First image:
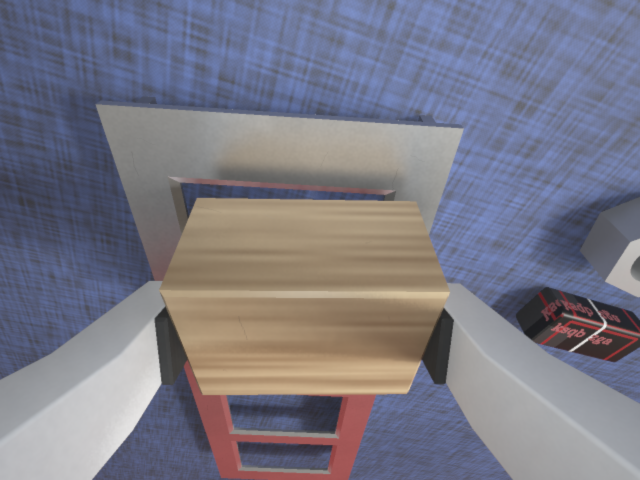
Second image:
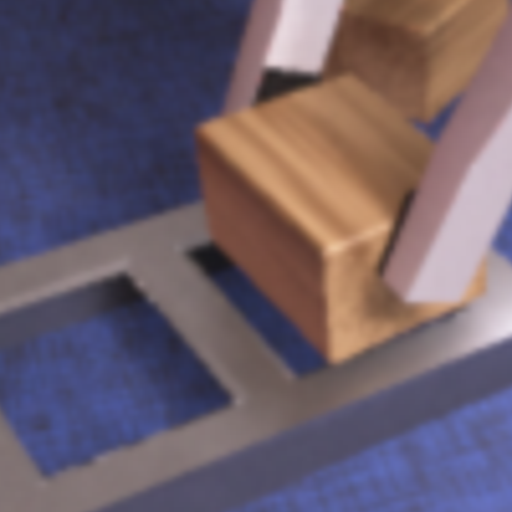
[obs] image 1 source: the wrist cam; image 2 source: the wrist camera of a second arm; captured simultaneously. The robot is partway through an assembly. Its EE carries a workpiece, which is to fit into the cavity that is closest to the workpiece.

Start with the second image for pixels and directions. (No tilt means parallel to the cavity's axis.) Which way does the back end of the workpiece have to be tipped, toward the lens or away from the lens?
Away from the lens
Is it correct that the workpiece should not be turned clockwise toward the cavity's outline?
No
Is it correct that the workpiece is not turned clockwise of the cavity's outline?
Yes
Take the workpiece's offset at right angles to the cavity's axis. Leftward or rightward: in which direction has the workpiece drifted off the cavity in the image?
Rightward
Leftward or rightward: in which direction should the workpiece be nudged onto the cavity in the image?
Leftward
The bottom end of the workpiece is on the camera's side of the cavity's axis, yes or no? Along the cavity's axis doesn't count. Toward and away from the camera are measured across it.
yes
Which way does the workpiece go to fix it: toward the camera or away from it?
Away from the camera, 4.2 mm.
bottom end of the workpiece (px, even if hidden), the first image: (307,256)
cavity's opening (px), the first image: (283,250)
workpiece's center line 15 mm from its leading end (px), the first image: (306,304)
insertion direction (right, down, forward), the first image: [0.01, -0.64, 0.77]
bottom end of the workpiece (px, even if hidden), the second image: (345,266)
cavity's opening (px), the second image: (317,276)
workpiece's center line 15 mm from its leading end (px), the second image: (341,205)
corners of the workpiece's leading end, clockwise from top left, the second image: (214,238), (355,183), (480,296), (333,363)
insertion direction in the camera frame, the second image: [-0.05, 0.75, 0.66]
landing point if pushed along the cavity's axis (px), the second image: (346,287)
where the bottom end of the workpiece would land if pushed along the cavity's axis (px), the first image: (307,242)
